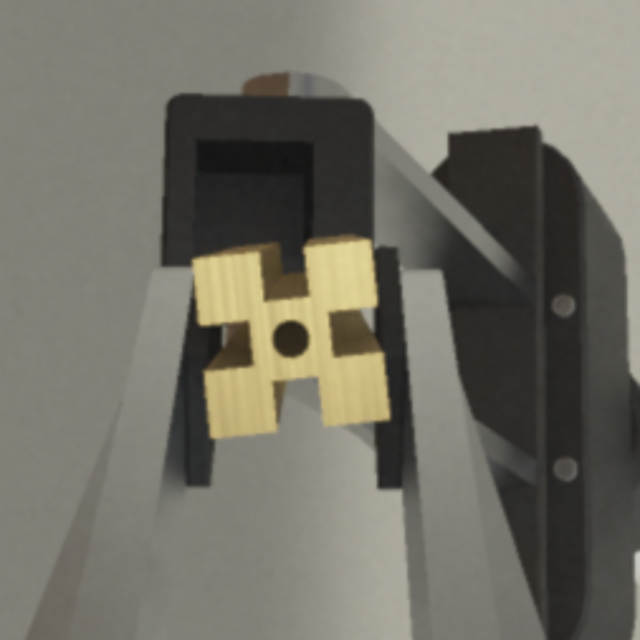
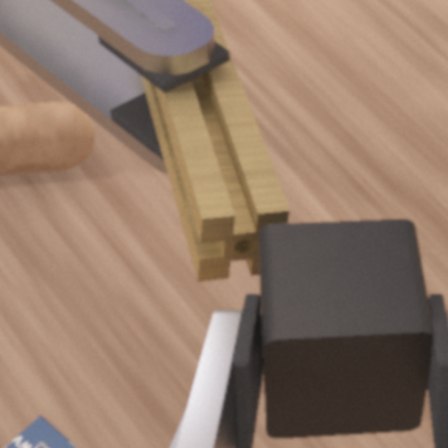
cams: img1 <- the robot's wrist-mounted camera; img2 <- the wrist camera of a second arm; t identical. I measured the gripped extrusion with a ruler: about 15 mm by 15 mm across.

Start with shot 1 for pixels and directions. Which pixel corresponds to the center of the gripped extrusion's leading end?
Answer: (300, 298)
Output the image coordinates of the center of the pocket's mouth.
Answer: (254, 197)
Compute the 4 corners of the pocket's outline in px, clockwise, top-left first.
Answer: (196, 139), (313, 141), (312, 256), (193, 254)
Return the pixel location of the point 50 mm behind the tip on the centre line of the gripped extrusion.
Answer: (295, 319)
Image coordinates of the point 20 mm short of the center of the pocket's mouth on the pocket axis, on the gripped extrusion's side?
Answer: (260, 162)
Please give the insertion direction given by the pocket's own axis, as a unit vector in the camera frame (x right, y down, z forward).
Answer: [-0.08, 0.28, 0.96]
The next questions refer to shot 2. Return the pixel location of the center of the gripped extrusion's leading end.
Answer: (243, 246)
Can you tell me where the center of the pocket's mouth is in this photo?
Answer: (325, 281)
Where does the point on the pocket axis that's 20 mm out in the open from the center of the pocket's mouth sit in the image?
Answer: (317, 197)
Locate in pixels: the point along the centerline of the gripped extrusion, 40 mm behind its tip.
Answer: (197, 106)
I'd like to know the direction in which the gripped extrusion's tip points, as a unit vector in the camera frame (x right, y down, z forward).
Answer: [0.29, 0.67, -0.68]
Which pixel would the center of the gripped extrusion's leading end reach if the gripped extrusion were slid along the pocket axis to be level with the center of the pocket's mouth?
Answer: (243, 262)
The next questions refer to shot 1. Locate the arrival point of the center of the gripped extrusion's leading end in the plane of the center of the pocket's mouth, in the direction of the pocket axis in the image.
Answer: (298, 302)
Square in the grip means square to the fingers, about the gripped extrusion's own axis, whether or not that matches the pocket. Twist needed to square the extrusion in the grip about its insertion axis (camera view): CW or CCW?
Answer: CW
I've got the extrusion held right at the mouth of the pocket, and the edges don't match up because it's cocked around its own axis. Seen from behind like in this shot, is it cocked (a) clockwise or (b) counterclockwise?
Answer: b
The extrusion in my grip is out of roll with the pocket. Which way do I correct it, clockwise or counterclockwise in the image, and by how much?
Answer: Clockwise, by 7°.
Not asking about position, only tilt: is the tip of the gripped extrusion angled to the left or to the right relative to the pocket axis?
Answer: right
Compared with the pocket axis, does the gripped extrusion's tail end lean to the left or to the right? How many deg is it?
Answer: left, 4°
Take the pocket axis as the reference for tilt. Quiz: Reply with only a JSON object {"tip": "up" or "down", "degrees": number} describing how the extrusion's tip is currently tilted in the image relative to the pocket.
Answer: {"tip": "up", "degrees": 12}
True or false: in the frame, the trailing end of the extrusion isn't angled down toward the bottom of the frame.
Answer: False
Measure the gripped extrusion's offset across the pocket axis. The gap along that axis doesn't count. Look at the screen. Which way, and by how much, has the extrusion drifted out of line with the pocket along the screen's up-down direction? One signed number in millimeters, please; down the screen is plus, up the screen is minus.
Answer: +14 mm
